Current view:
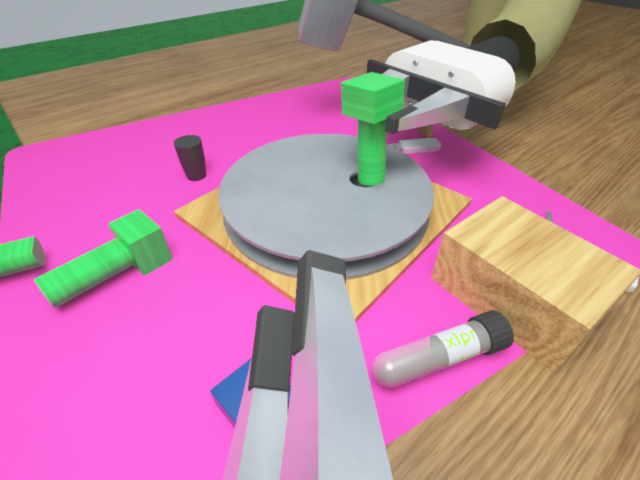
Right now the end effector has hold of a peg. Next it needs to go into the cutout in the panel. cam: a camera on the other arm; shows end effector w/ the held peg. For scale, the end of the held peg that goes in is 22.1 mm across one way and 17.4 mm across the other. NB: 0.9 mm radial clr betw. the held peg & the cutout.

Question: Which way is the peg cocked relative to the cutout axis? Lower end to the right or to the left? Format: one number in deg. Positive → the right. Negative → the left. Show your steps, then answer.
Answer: Lower end at (371, 178)
50 mm back along its center line: (372, 118)
If it were straight, that would be at (377, 120)
The difference has a component of 5.0 px to the left
At about 1.38 px/mm, that's 5.0 / 1.38 = 3.6 mm
Its top leans asin(3.6 / 50) = 4° that way, so its lower end points to the right
So: +4
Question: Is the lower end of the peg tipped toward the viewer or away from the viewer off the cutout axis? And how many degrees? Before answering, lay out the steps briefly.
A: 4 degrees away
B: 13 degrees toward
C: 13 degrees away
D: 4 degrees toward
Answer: If it were straight, the peg would be seen about 57° from end-on
It's seen about 61° from end-on
Its top leans 61 - 57 = 4° away from the viewer, so its lower end points toward the viewer
So: D
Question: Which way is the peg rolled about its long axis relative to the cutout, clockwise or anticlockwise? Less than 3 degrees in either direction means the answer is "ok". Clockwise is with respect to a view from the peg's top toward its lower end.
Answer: Clockwise
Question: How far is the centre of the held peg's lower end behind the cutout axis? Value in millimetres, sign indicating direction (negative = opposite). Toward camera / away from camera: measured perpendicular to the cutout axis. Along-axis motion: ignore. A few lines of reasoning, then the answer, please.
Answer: Lower end at (371, 178), cutout at (364, 178)
Gap along the axis ≈ 1.3 mm
Pushed straight in, it lands at (371, 180)
Its miss has a component of 1.4 px toward the viewer
Scale that way ≈ 0.68 px/mm
Offset = 1.4 / 0.68 = 2.1 mm
So: -2.1
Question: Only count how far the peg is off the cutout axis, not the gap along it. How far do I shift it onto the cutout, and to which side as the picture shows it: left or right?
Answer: 5.9 mm to the left
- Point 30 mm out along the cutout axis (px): (366, 145)
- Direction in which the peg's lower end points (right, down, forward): [0.06, 0.79, 0.61]
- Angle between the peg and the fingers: 89 degrees
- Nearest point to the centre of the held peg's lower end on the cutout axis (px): (364, 176)
